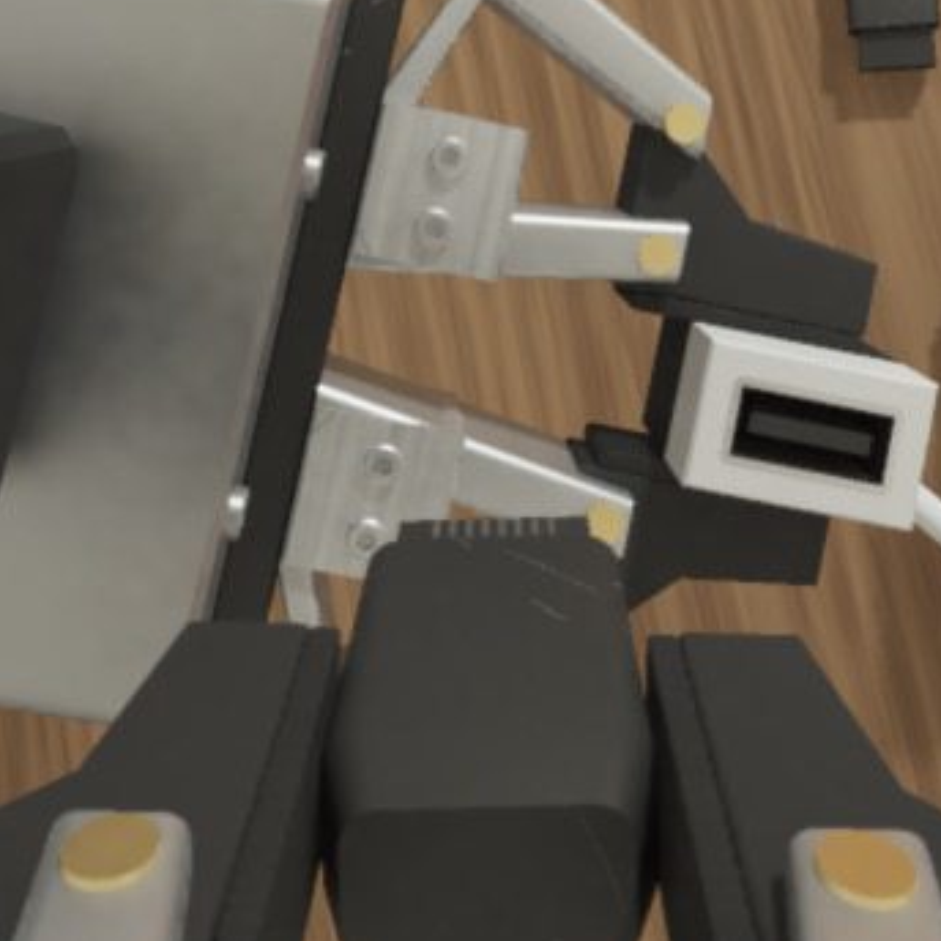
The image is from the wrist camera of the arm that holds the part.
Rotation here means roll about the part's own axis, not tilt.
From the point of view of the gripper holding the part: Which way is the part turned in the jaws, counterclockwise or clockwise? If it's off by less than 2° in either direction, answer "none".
Counterclockwise
